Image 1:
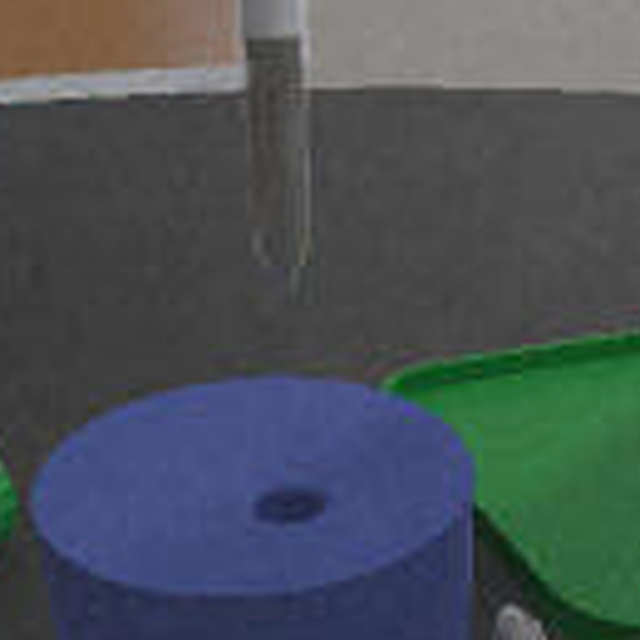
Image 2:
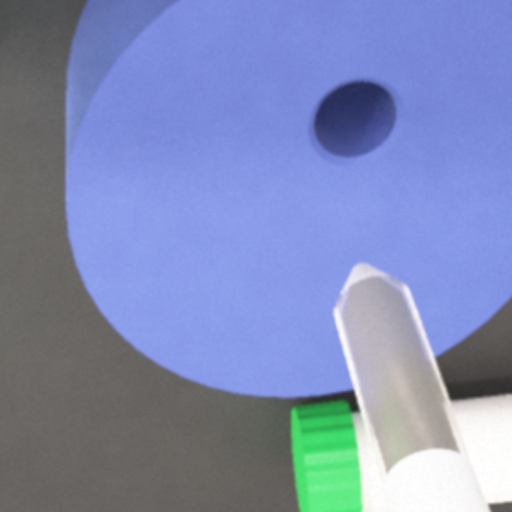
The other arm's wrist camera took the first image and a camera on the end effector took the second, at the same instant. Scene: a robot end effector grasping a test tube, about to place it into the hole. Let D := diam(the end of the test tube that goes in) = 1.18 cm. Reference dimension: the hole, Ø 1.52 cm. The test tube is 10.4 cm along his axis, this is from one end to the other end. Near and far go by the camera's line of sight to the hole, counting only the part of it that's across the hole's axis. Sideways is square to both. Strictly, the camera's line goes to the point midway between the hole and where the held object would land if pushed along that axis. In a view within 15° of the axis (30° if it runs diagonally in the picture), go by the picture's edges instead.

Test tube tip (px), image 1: [283, 291]
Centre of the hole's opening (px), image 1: [287, 501]
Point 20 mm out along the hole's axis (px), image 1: [282, 415]
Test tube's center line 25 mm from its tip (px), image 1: [278, 169]
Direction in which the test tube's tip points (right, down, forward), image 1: [-0.01, 0.83, 0.55]
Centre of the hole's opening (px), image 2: [356, 123]
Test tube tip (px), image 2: [361, 270]
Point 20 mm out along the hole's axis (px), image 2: [375, 175]
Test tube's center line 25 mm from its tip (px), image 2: [390, 363]
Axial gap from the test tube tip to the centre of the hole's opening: 44.0 mm
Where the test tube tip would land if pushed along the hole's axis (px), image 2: [320, 143]
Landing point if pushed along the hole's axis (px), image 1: [293, 484]
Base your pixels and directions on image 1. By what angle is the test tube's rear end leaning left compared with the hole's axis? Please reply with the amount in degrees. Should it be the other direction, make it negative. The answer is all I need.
0
